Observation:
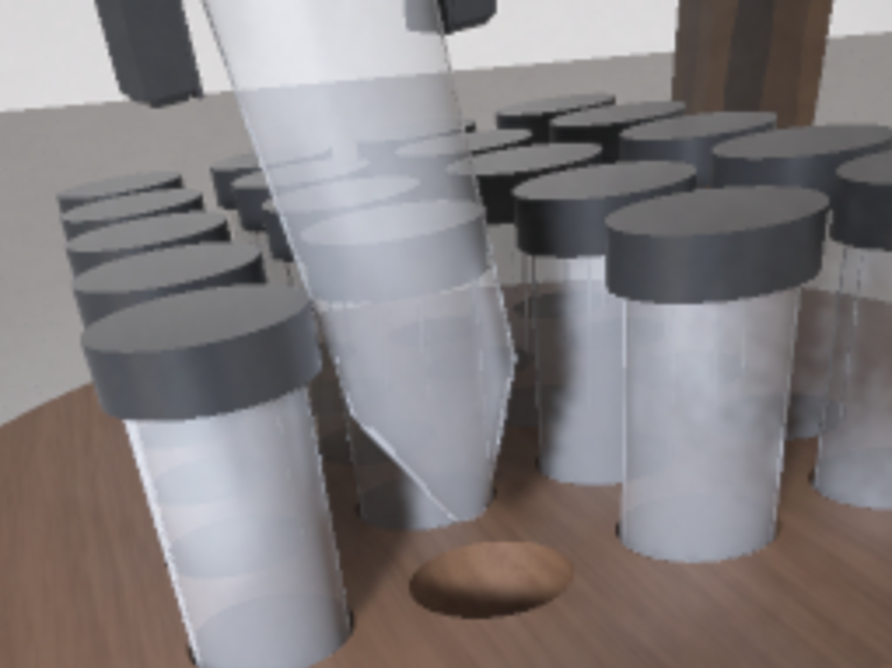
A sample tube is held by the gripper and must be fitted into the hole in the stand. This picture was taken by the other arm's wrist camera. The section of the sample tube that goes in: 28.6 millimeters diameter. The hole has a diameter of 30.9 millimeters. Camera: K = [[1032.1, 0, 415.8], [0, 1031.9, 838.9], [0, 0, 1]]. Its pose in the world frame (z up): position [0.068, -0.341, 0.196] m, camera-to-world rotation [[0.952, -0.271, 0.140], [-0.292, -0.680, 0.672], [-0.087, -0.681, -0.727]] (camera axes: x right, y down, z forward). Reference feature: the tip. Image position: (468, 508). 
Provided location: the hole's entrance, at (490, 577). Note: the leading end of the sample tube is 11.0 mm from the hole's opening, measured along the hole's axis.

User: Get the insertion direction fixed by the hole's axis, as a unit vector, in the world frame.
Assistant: [0.00, -0.12, -0.99]
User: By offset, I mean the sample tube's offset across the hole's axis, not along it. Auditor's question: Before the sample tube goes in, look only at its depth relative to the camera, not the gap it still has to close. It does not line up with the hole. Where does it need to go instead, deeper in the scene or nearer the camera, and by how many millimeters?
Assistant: Nearer the camera, 6.5 mm
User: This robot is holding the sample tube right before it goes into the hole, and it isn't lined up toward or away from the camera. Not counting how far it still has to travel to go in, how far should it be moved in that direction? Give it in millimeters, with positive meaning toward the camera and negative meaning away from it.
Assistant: +6.5 mm
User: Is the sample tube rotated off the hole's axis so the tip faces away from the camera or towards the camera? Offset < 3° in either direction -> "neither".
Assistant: away
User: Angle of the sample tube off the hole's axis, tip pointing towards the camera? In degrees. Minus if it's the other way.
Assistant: -11.7
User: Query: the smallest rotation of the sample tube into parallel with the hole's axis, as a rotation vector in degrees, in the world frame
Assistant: [-8, 12, -1]
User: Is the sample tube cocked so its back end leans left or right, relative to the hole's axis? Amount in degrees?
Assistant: 9.3° left
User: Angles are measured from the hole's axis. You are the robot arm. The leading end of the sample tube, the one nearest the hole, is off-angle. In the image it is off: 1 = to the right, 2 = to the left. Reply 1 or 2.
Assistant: 1
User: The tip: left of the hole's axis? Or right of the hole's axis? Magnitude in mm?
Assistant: 3.0 mm left
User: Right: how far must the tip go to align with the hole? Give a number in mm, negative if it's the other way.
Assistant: 3.0
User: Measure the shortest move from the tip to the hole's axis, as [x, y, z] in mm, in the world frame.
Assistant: [1.0, -7.1, 0.8]
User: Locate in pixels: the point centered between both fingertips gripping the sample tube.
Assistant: (312, 62)
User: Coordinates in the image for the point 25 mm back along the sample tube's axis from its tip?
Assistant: (432, 384)
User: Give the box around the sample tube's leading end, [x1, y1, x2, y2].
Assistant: [449, 496, 487, 521]
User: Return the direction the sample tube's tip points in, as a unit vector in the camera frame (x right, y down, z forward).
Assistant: [0.28, 0.59, 0.76]
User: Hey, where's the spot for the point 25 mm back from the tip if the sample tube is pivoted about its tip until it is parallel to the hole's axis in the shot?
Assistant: (455, 366)
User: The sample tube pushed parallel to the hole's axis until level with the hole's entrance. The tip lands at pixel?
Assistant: (473, 564)
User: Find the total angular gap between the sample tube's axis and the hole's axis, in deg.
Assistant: 14.9
